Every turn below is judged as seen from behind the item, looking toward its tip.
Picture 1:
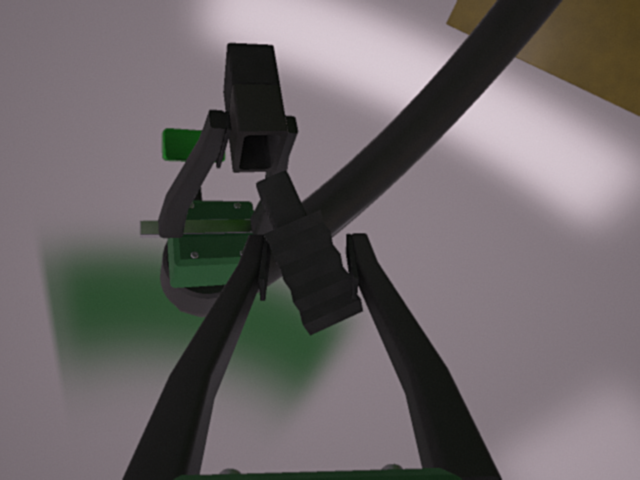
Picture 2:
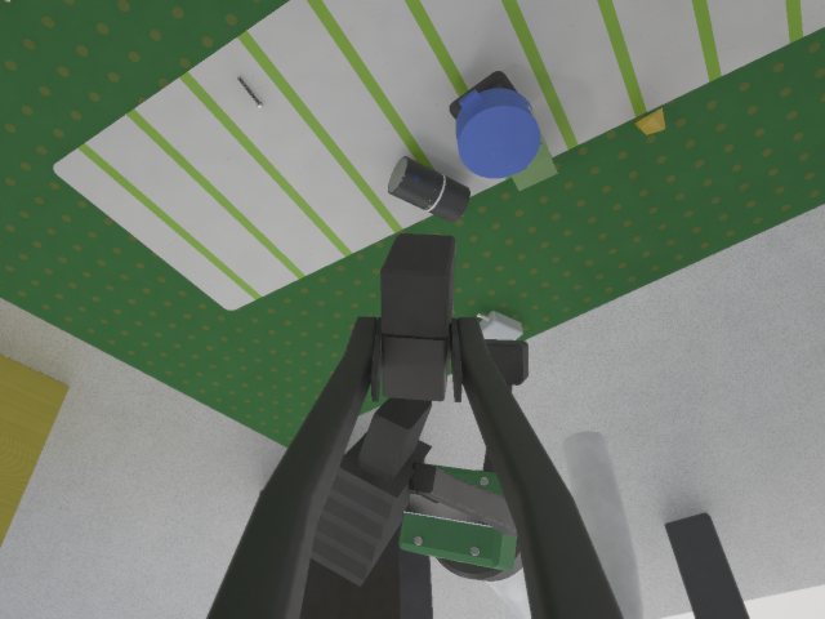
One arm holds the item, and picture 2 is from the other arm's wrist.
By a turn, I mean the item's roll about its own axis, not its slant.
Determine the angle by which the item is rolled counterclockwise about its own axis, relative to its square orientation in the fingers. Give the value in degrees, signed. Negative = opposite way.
-2
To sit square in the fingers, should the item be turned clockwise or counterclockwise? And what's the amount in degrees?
2° counterclockwise
